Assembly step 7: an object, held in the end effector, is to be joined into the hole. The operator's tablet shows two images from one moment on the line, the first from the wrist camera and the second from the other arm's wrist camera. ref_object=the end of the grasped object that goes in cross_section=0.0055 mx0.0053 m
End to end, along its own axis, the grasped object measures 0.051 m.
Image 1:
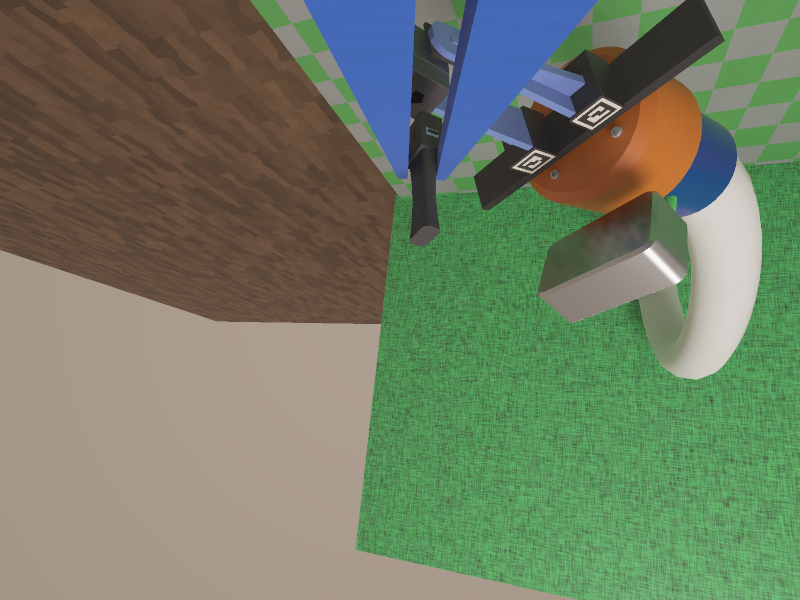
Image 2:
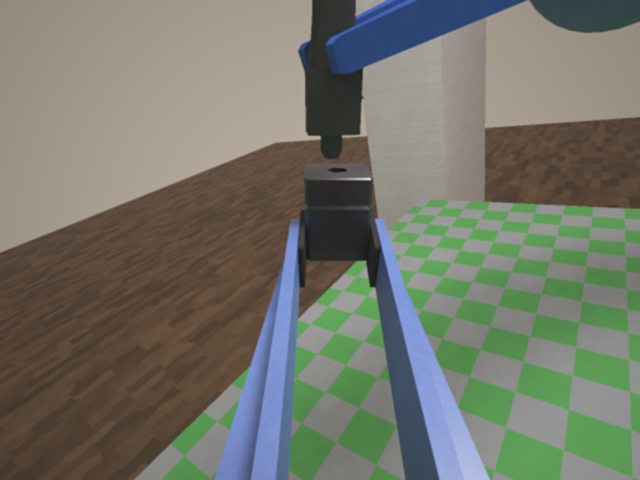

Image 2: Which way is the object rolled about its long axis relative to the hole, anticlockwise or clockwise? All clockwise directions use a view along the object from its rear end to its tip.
Anticlockwise

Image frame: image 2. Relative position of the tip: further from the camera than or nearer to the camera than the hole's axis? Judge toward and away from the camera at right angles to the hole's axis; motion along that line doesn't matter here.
Nearer
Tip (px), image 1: (422, 114)
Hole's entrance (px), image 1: (416, 97)
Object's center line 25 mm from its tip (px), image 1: (423, 170)
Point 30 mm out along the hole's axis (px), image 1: (417, 164)
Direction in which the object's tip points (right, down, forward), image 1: [0.01, -0.91, 0.42]
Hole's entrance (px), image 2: (337, 170)
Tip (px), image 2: (331, 157)
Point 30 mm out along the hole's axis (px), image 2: (340, 43)
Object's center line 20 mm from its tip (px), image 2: (332, 70)
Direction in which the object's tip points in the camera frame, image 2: [0.00, 0.91, 0.42]
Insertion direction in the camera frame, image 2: [0.00, 0.91, 0.42]
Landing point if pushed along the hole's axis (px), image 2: (331, 173)
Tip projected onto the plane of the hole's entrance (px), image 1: (422, 105)
